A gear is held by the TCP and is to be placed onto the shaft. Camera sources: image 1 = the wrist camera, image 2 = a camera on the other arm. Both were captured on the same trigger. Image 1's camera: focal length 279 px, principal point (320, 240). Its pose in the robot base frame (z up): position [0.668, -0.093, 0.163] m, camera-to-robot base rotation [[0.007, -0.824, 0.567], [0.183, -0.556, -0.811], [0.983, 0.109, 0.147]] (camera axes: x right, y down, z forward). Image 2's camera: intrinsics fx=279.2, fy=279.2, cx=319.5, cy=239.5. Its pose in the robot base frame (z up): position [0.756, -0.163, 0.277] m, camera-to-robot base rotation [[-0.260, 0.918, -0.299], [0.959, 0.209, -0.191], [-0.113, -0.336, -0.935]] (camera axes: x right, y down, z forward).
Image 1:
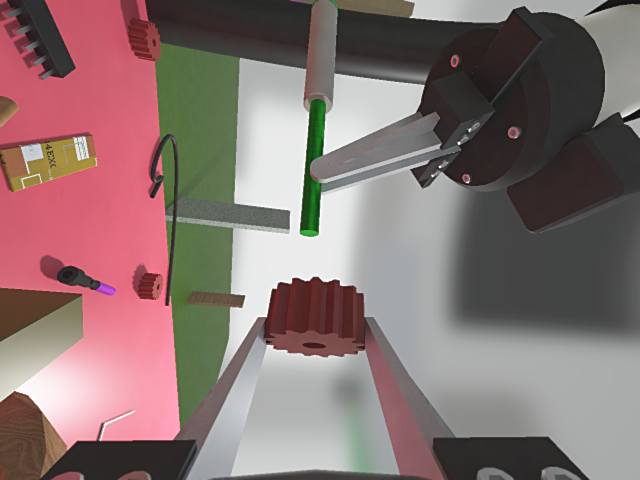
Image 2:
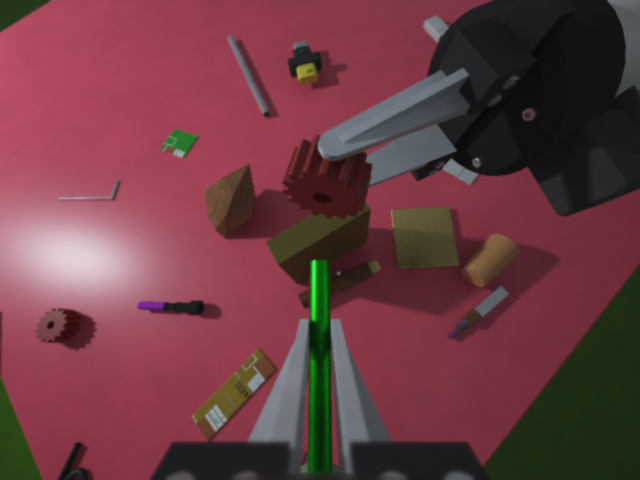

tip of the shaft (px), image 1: (309, 233)
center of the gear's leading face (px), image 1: (317, 297)
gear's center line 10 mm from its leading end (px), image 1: (315, 325)
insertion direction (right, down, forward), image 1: [0.05, -0.94, 0.33]
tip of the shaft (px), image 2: (319, 262)
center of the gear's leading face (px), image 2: (322, 198)
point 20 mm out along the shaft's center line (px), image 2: (319, 215)
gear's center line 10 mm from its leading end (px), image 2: (328, 177)
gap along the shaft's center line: 25 mm
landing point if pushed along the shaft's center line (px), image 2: (322, 259)
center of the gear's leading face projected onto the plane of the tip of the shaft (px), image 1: (321, 233)
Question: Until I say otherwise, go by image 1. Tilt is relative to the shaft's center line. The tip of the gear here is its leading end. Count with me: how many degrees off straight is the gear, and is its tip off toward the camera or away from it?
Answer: 14.6 degrees, away from the camera.
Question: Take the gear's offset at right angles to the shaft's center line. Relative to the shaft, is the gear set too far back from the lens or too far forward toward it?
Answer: Too far forward toward the lens, 1 mm.
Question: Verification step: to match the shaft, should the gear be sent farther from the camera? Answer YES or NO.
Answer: YES
